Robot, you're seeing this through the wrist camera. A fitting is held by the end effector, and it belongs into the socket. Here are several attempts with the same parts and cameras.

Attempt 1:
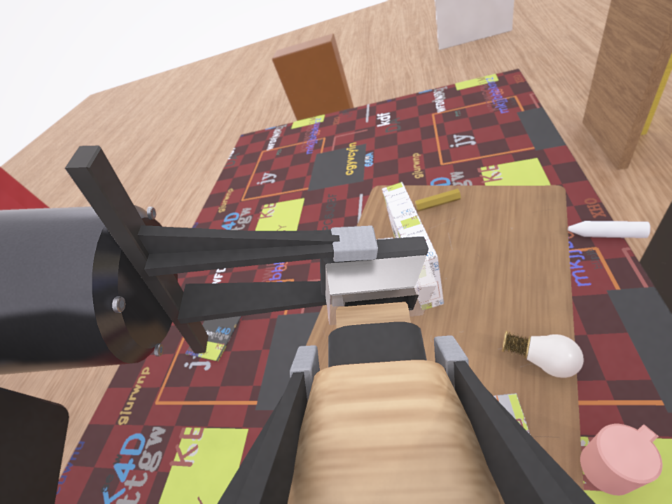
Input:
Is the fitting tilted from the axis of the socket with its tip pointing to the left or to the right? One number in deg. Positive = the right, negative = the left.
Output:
+5.9
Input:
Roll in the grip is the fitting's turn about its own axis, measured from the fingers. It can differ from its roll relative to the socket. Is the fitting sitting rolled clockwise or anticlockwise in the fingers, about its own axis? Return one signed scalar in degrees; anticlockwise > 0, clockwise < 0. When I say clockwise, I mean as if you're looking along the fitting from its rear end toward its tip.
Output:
0.0
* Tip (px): (371,310)

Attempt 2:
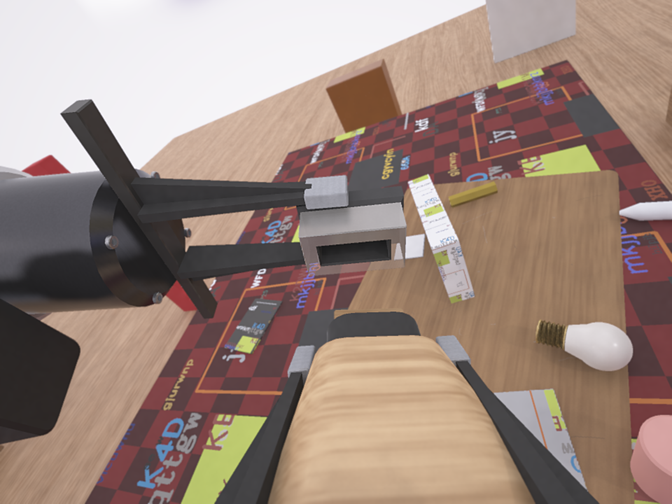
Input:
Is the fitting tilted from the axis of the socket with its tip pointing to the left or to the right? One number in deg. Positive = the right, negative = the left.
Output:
-1.8
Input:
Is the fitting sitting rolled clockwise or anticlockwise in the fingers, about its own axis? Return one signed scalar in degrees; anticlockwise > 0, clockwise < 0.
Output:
-5.8
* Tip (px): (367,317)

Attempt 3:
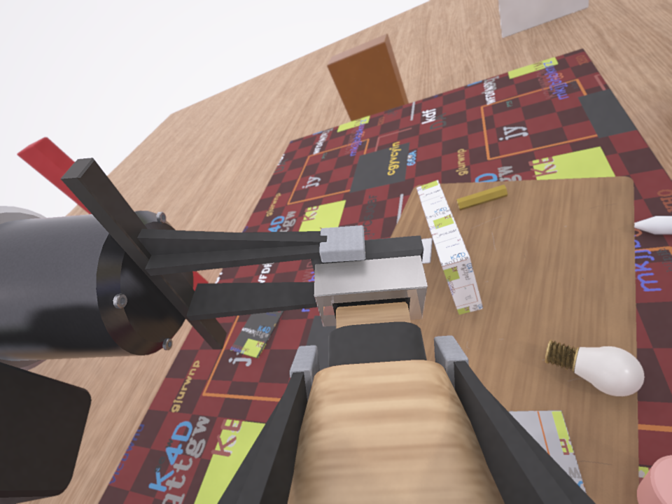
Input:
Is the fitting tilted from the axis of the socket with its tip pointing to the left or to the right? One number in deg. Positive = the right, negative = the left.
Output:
0.0
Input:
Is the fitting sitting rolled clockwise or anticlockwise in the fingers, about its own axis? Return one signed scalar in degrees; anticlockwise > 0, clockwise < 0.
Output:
0.0
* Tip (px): (371,310)
